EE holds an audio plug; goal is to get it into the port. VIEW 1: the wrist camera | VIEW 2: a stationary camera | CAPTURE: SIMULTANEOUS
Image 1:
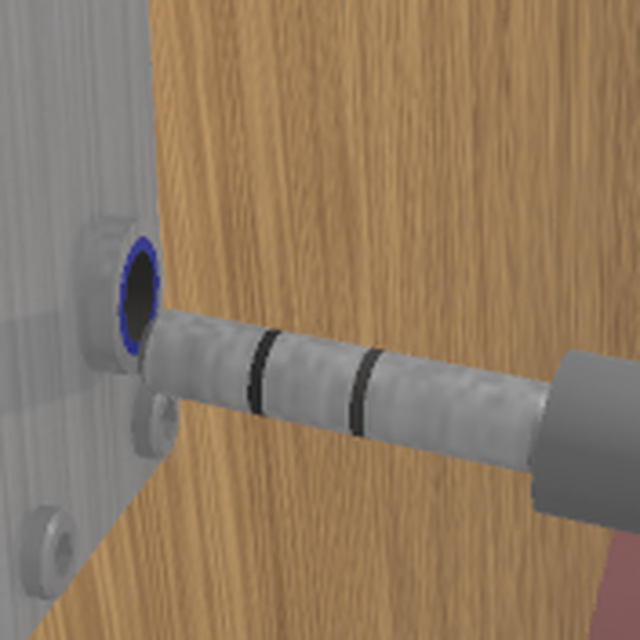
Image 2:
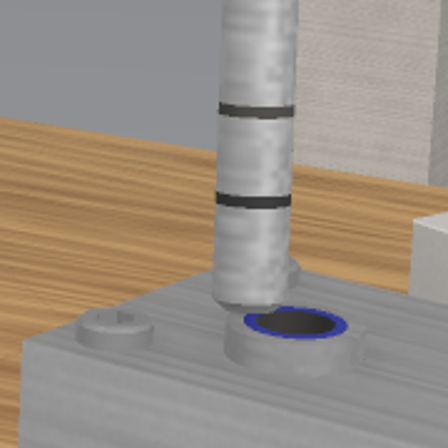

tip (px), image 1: (149, 348)
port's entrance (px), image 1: (139, 296)
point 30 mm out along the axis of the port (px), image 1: (560, 328)
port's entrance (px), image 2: (295, 323)
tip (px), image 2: (249, 308)
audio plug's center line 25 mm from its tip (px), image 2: (260, 12)
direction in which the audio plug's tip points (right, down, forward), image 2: [-0.04, 0.99, 0.12]
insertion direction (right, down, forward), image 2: [-0.06, 0.97, 0.23]
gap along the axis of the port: 0 mm
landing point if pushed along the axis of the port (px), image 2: (248, 313)
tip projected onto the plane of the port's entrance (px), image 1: (144, 347)
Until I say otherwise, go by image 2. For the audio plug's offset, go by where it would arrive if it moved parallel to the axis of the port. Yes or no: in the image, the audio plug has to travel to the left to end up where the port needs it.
No
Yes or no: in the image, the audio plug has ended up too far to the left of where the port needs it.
Yes
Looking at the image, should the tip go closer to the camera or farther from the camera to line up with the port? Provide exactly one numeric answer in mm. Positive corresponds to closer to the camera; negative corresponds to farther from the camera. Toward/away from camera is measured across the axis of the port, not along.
+2
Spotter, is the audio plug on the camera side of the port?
No
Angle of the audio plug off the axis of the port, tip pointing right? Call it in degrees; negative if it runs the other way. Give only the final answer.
+1
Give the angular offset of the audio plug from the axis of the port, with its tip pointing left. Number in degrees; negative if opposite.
-1
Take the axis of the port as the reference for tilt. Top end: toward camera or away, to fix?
toward
